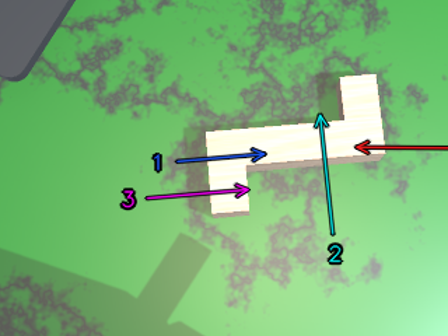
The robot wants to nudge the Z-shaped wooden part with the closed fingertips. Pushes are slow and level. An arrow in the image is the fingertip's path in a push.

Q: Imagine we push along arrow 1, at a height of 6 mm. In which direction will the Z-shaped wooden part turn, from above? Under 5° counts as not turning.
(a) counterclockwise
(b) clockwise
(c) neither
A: c
